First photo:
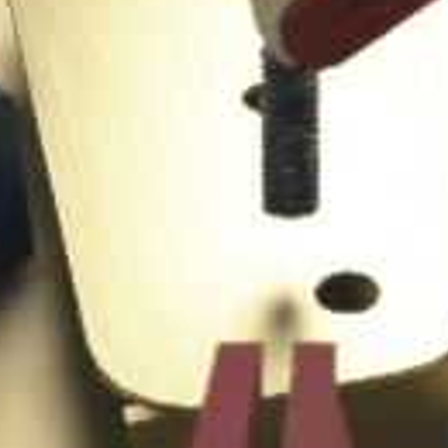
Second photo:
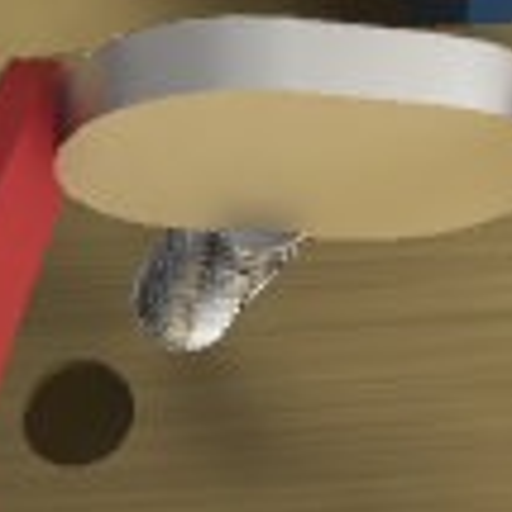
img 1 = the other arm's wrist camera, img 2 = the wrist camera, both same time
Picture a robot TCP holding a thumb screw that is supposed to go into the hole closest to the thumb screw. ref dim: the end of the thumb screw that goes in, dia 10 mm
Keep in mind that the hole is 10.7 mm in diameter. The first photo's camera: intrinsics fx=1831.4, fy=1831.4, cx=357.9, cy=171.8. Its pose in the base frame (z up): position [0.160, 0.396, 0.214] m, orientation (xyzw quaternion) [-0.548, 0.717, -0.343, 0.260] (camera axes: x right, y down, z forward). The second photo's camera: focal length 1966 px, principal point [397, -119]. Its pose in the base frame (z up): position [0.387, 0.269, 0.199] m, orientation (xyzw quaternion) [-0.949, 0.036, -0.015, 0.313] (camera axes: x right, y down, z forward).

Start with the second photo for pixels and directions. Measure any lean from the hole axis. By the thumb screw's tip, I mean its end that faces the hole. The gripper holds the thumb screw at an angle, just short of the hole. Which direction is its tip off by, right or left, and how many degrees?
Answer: Left, 17 degrees
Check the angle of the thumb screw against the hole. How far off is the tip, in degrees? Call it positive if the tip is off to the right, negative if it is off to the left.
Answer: -17°
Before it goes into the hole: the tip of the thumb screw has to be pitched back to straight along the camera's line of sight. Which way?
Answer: Toward the lens
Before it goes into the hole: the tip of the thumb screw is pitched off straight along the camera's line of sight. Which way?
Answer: Away from the lens
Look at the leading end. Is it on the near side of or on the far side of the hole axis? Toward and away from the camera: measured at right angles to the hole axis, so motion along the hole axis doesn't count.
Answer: far side
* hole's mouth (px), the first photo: [347, 292]
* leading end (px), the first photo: [290, 210]
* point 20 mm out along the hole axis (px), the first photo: [347, 194]
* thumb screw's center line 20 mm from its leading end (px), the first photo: [290, 87]
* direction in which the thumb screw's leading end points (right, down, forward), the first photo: [-0.01, 0.95, 0.32]
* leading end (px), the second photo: [180, 300]
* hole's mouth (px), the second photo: [77, 412]
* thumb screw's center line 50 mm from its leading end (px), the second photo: [356, 78]
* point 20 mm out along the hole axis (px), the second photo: [49, 326]
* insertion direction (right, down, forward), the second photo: [-0.01, 0.60, 0.80]
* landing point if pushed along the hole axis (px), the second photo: [188, 341]
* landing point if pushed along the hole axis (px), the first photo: [291, 256]
